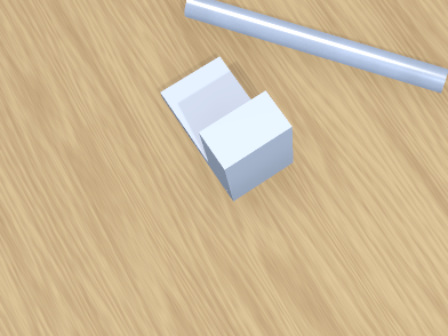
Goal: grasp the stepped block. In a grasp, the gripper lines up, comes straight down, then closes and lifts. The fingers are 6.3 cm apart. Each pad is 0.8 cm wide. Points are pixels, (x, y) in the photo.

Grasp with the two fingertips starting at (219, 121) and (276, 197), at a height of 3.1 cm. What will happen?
It's held firmly, and lifts cleanly.
